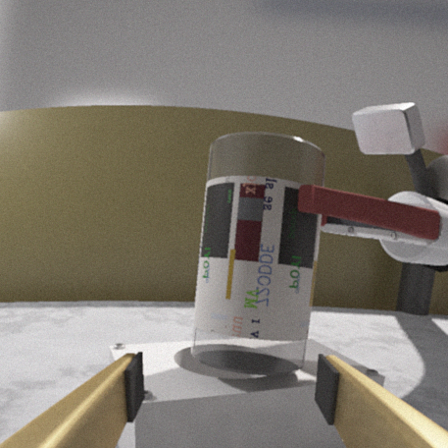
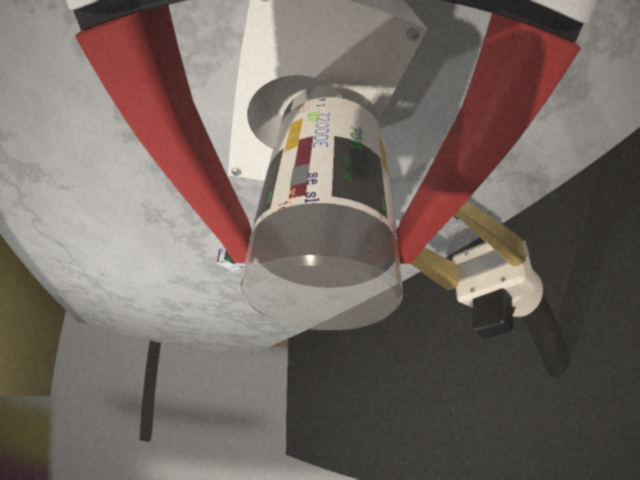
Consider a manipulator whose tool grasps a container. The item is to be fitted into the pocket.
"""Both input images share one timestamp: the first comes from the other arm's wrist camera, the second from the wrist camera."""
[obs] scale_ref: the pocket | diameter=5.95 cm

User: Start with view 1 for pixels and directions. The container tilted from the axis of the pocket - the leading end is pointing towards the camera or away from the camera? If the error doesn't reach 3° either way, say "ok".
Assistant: towards
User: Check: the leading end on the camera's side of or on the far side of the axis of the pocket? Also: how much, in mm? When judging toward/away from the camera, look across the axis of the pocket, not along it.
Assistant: 17 mm to the camera's side
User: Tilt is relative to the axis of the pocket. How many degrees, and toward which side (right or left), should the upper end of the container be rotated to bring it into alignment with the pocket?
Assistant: 2° to the left
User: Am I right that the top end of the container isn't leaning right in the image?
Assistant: No
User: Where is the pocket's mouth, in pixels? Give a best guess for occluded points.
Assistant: (227, 359)
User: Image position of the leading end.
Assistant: (247, 361)
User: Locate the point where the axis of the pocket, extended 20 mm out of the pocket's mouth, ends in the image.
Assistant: (229, 323)
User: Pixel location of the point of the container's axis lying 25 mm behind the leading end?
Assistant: (252, 312)
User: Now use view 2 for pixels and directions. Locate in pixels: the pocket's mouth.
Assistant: (297, 118)
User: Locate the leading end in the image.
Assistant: (331, 127)
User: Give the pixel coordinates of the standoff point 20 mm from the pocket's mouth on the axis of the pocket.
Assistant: (295, 140)
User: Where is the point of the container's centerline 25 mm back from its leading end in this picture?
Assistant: (329, 154)
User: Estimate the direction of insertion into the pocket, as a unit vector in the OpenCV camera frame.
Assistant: [0.00, -0.86, 0.51]
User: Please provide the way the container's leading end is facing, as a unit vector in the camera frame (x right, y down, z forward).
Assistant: [0.06, -0.81, 0.59]
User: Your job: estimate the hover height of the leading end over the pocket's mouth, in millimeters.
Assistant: 5
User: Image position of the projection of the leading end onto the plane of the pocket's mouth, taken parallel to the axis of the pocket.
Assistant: (331, 122)
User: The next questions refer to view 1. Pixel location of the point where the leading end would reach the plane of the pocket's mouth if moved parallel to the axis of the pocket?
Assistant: (246, 370)
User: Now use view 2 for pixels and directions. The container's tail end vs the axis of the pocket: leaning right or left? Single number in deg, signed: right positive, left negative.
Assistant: -4
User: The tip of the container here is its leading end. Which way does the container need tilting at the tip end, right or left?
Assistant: Left
